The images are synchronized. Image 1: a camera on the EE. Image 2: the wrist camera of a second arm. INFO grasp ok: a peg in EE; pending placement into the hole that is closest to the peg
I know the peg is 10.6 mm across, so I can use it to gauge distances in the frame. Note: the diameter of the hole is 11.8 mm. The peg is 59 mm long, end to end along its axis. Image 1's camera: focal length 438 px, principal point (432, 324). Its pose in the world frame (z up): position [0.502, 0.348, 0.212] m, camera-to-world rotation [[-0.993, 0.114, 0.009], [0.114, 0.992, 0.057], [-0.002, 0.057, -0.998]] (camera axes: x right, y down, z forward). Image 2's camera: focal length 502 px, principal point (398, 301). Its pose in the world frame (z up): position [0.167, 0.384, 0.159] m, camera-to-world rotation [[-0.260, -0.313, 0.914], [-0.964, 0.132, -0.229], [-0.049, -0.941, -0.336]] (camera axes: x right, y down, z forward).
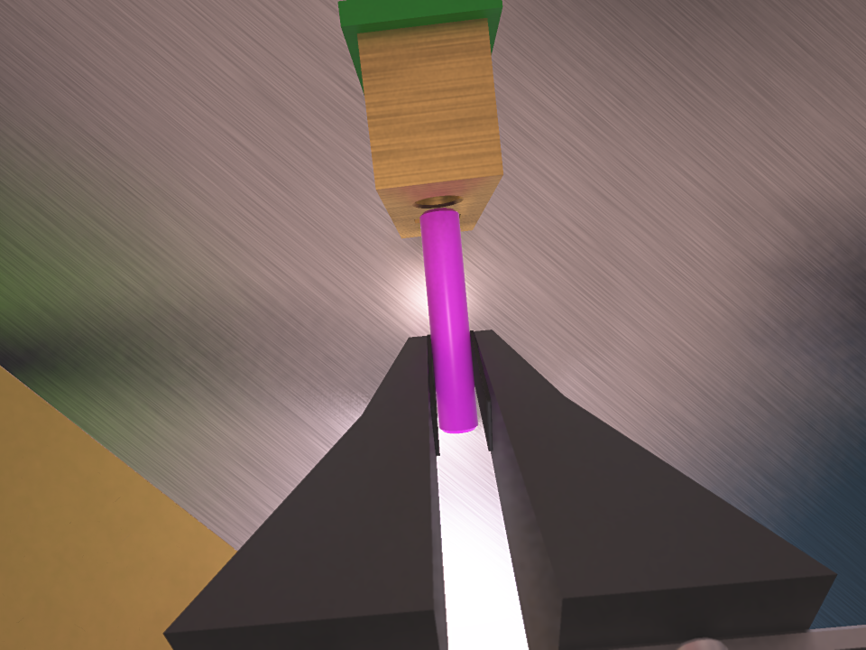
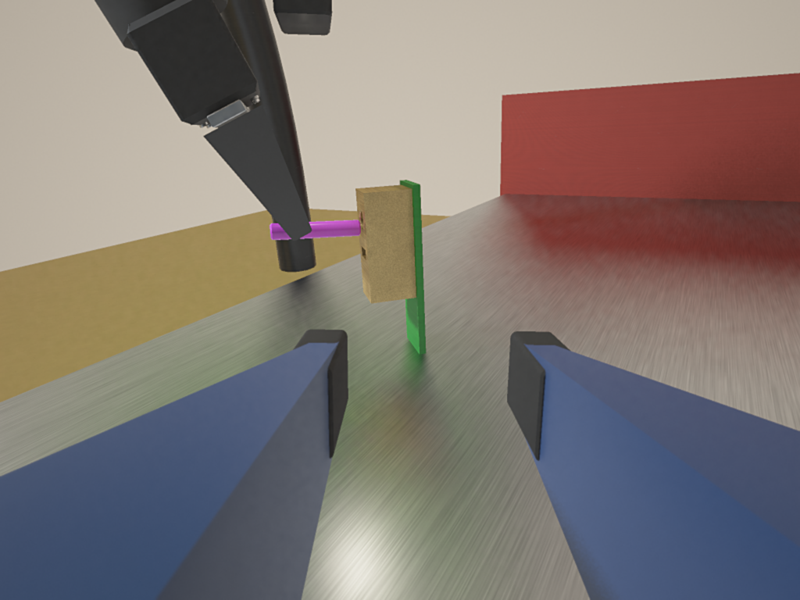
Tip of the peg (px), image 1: (438, 212)
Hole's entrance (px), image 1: (438, 202)
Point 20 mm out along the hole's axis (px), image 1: (446, 280)
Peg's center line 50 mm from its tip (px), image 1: (456, 397)
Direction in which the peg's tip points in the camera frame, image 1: [-0.09, -1.00, -0.01]
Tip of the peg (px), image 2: (359, 227)
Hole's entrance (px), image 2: (361, 219)
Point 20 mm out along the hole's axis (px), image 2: (331, 222)
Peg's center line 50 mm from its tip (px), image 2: (284, 231)
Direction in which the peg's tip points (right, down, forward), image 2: [0.97, -0.08, 0.23]
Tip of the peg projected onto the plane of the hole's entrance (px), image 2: (361, 227)
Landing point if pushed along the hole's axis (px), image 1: (438, 206)
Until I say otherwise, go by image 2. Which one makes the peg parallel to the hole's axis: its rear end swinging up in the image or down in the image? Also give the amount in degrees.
Down, 3°
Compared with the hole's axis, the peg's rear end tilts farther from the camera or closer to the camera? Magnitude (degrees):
Farther, 1°
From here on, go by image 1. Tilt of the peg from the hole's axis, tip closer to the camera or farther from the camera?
Farther
